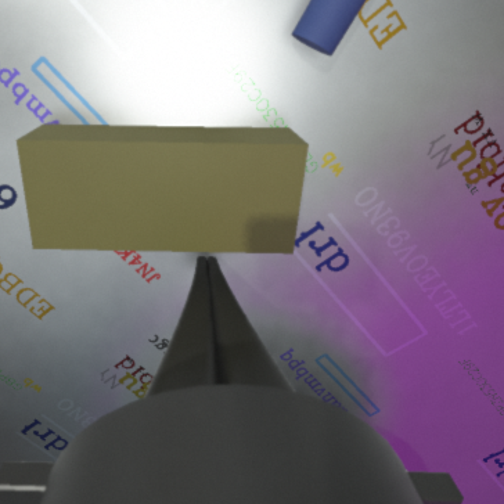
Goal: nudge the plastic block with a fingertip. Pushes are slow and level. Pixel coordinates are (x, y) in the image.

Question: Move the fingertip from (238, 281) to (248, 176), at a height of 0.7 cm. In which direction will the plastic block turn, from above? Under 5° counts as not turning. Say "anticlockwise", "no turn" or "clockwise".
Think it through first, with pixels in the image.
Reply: In the image, it goes mostly up.
The center of mass is at (164, 186). Projected to the push's height, it's at (165, 181).
The push's line passes right of the center of mass.
Pushing up, right of the center of mass, turns it counterclockwise.
Answer: anticlockwise
